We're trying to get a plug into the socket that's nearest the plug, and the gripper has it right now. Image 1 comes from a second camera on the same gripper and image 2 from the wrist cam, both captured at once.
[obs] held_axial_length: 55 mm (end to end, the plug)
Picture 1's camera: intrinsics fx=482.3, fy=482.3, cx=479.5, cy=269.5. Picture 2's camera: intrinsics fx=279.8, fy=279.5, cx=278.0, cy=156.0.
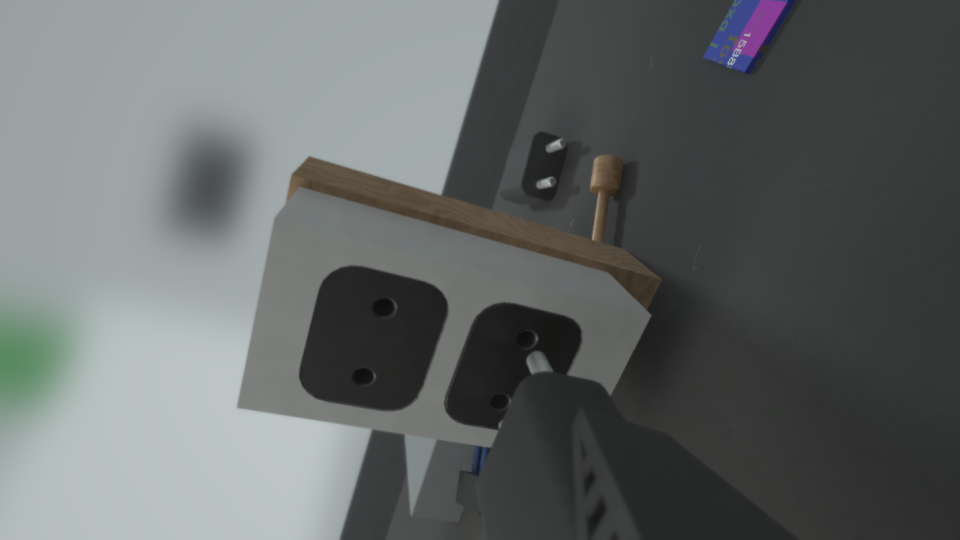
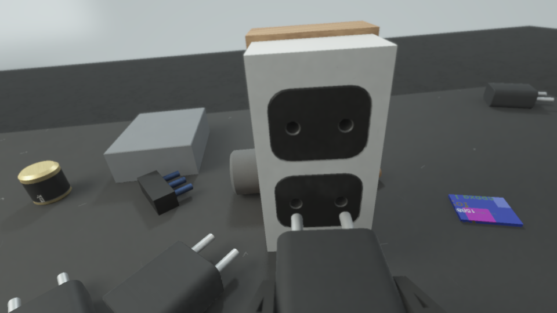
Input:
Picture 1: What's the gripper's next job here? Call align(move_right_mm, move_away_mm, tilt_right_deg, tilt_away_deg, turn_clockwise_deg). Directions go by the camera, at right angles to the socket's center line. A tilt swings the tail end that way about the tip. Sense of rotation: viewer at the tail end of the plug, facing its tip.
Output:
align(0.0, 0.0, 0, 0, 0)
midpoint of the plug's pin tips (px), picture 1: [521, 391]
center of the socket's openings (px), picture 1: [513, 372]
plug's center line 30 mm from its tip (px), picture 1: [560, 495]
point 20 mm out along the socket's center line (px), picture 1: [533, 426]
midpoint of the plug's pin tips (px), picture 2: [320, 215]
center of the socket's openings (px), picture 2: [318, 202]
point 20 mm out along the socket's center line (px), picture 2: [324, 238]
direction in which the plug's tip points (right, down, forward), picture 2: [0.02, -0.51, 0.86]
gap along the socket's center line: 8.0 mm
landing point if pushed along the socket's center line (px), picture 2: [318, 202]
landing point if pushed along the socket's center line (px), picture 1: [513, 372]
